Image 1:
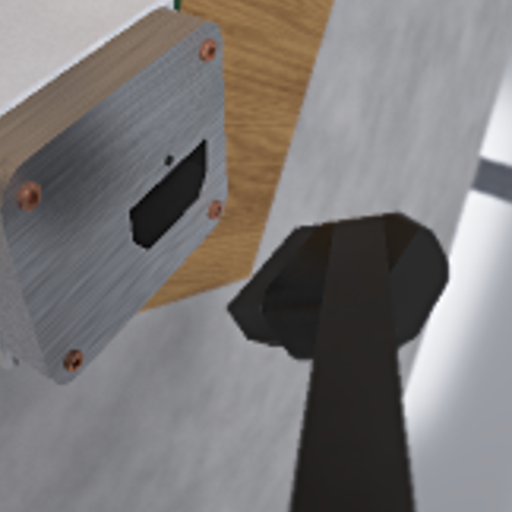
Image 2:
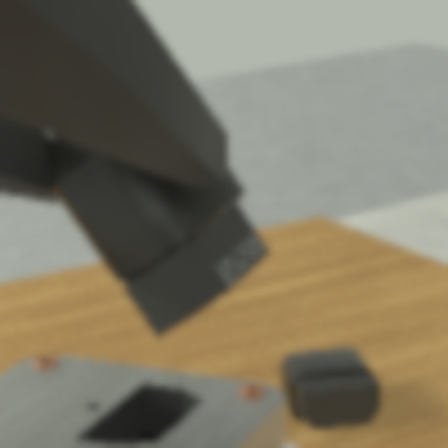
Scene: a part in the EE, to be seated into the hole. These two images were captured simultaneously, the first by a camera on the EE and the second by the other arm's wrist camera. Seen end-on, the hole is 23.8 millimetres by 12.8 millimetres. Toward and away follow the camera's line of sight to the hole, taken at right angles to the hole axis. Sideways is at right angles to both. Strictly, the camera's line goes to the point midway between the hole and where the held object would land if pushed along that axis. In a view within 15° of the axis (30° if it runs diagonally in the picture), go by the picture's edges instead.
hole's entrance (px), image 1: (171, 198)
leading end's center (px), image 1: (277, 291)
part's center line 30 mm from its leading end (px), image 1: (408, 283)
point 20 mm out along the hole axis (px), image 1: (265, 239)
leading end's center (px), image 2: (220, 290)
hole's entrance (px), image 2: (145, 415)
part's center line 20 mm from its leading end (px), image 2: (142, 177)
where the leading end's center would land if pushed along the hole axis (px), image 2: (224, 425)
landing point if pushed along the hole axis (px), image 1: (178, 247)
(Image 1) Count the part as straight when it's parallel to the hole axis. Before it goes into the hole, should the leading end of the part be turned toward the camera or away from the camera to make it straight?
toward
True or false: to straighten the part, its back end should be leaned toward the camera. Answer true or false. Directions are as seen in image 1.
false
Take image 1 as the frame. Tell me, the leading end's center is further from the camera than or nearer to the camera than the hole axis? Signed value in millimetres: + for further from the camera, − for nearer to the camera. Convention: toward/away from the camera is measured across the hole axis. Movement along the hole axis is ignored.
10.8
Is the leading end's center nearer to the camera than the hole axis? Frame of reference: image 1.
no
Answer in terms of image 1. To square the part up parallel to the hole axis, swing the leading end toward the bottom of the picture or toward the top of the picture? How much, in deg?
up, 19°
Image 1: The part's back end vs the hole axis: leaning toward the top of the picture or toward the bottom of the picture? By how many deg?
up, 19°
